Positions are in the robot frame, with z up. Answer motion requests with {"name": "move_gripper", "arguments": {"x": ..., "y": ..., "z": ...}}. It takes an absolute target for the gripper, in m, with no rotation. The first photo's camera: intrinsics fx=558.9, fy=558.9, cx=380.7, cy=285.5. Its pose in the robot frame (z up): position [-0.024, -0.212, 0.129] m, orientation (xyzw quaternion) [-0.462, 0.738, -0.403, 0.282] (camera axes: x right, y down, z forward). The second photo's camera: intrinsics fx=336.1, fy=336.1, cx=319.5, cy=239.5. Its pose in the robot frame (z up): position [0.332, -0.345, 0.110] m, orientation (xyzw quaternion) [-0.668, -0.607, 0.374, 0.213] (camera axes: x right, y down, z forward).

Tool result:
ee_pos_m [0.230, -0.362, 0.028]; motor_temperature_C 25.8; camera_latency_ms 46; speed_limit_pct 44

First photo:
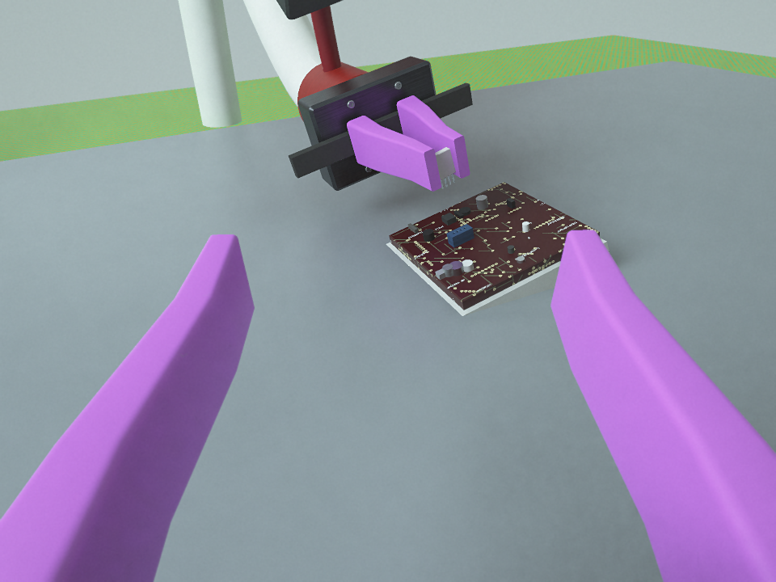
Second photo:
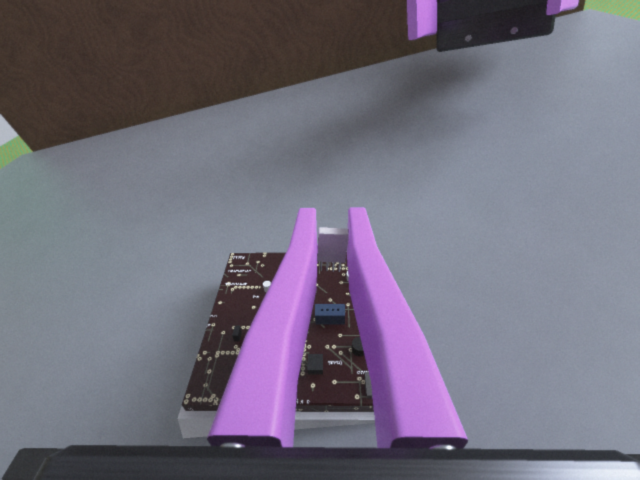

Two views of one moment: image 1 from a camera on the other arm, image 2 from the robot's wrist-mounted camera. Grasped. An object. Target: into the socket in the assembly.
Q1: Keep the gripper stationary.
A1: {"name": "move_gripper", "arguments": {"x": 0.230, "y": -0.362, "z": 0.028}}
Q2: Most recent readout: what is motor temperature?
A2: 25.8 C
